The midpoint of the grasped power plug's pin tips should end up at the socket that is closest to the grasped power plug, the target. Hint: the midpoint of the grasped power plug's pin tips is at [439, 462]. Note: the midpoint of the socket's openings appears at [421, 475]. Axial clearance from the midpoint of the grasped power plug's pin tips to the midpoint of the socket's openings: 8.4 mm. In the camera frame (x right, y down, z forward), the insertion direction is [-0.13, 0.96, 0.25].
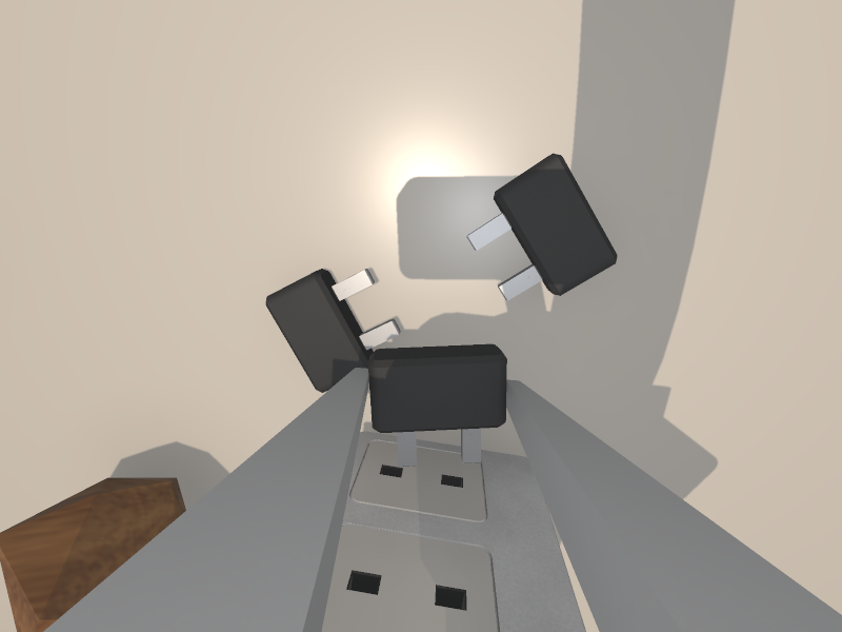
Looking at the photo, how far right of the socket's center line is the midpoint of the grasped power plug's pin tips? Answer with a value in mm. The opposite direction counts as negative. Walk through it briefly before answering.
Leading end at [439, 462], socket at [421, 475]
Gap along the axis ≈ 8.4 mm
Pushed straight in, it lands at [436, 482]
Its miss has a component of 15.2 px right
Scale that way ≈ 2.82 px/mm
Offset = 15.2 / 2.82 = 5.4 mm
Answer: 5.4
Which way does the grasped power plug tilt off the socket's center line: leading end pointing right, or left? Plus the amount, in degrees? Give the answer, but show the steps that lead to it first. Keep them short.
Leading end at [439, 462]
30 mm back along its center line: [437, 381]
If it were straight, that would be at [452, 382]
The difference has a component of 14.7 px left
At about 3.05 px/mm, that's 14.7 / 3.05 = 4.8 mm
Its rear end leans asin(4.8 / 30) = 9° that way, so its leading end points right
Answer: 9 degrees right
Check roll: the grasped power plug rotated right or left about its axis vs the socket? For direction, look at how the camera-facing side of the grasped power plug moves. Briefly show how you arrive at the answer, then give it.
Across its leading end, its midline runs from [398, 464] to [479, 460]
Matched to the socket, that would run from [398, 461] to [480, 463]
So it's rolled about 7° right
Answer: Right
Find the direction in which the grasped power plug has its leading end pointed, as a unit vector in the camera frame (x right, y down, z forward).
[0.03, 0.97, 0.23]
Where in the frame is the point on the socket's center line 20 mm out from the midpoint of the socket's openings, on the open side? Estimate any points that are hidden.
[429, 426]
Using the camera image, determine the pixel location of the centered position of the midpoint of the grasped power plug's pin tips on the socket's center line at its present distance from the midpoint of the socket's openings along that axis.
[424, 455]
